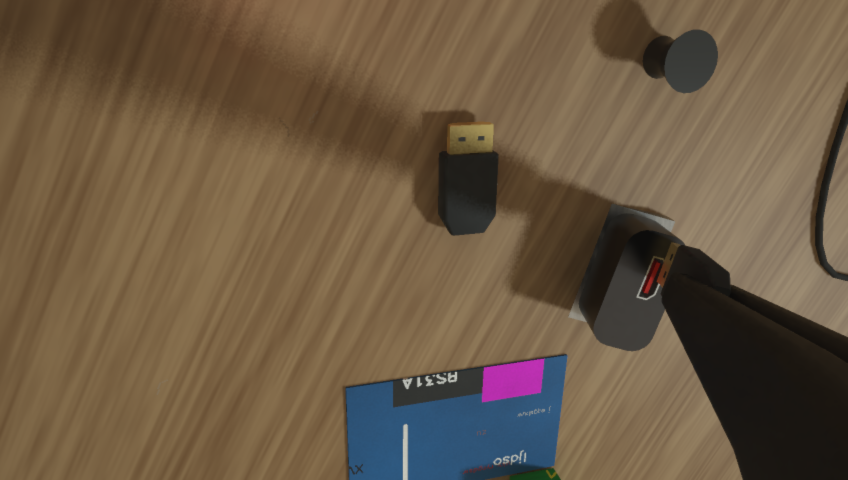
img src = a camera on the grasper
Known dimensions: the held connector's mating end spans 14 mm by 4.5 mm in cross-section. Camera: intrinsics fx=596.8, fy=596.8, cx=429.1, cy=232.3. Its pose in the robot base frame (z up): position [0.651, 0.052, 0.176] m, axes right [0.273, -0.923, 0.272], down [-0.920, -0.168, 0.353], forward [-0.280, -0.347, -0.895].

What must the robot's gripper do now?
Swing the held connector's tail end 2.4 degrees to the right, pivoting on its tip. Roll it 2.3 degrees clockwise, as seen from its tail end. Move the held connector 0.0050 m to the left and 0.0056 m toward the bottom of the picture. Then slide it straight in.
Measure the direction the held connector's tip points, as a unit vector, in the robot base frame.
[0.00, -0.32, -0.95]
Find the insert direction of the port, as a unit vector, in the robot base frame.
[0.00, -0.28, -0.96]
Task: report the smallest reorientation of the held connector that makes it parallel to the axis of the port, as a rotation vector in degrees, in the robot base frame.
[2, 0, 0]
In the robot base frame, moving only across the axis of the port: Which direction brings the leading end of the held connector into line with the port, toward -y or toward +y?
+y
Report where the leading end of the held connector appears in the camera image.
(670, 263)
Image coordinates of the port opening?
(653, 279)
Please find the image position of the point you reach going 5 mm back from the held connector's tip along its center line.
(675, 268)
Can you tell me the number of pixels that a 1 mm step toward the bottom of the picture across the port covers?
2.8
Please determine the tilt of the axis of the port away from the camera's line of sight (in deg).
29.3
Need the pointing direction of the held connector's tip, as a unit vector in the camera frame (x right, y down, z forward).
[0.04, -0.28, 0.96]
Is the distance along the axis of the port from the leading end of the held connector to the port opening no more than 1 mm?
Yes
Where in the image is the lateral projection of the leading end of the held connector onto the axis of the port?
(653, 279)
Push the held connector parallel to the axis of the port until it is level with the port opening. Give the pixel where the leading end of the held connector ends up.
(670, 263)
